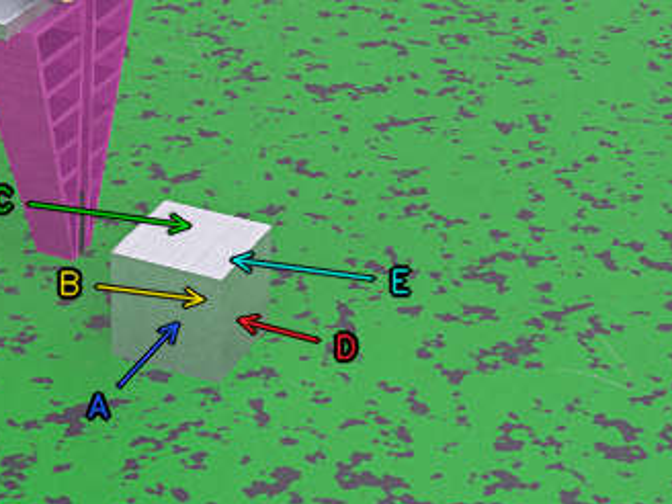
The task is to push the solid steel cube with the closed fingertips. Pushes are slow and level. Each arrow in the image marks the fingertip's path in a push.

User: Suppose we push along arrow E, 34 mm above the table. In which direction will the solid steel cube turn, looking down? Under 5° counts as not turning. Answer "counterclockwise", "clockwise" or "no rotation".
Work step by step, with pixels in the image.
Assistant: The push goes from [372, 278] to [233, 259].
In the image, it goes mostly left.
The center of mass is at [191, 290]. Projected to the push's height, it's at [192, 254].
The push's line passes through the center of mass.
Pushing left, through the center of mass, slides it with almost no turn.
Answer: no rotation
